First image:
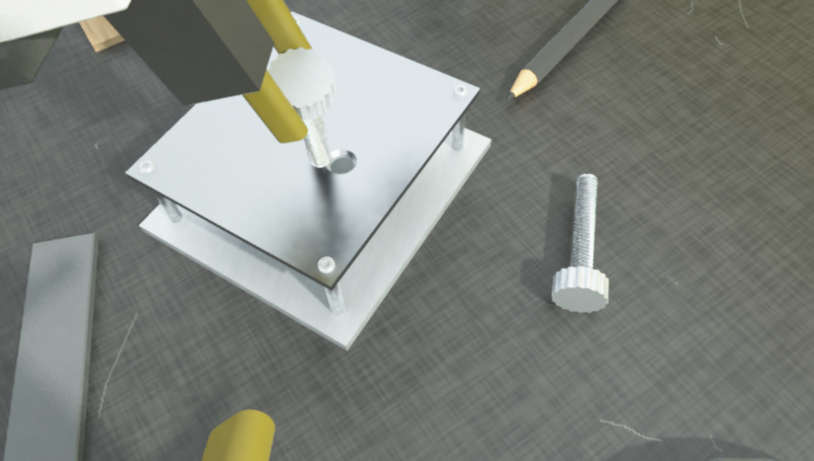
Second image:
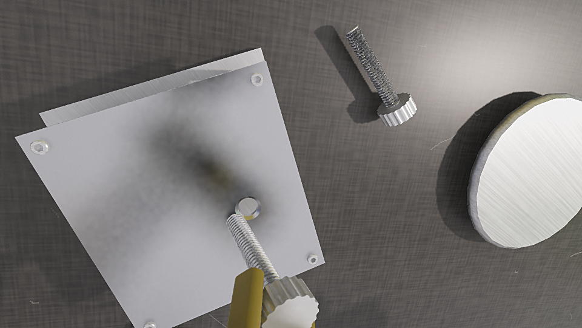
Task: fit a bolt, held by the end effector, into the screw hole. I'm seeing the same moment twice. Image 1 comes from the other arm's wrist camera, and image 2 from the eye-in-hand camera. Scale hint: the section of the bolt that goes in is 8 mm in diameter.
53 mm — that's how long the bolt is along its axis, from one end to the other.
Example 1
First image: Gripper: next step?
Tilt the bolt's tail end 14° away from the viewer, pivoting on its tip. Move the bolt 7.1 mm to the right and 2.8 mm toward the viewer. Then guide it straight in.
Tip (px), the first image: (320, 157)
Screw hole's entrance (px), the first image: (341, 161)
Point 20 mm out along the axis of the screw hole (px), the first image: (334, 123)
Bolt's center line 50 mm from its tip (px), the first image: (301, 83)
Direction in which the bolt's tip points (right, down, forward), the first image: [-0.02, 0.32, 0.95]
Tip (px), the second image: (235, 221)
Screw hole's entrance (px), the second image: (248, 208)
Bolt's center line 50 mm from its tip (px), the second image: (285, 312)
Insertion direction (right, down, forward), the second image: [-0.26, -0.29, 0.92]
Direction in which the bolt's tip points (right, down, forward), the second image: [-0.45, -0.38, 0.80]
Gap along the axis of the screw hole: 1.0 mm
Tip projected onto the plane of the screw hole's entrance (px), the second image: (234, 219)
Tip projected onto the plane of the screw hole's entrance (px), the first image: (320, 159)
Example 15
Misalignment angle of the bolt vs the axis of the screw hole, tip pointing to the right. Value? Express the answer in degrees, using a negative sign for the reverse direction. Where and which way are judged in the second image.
-11
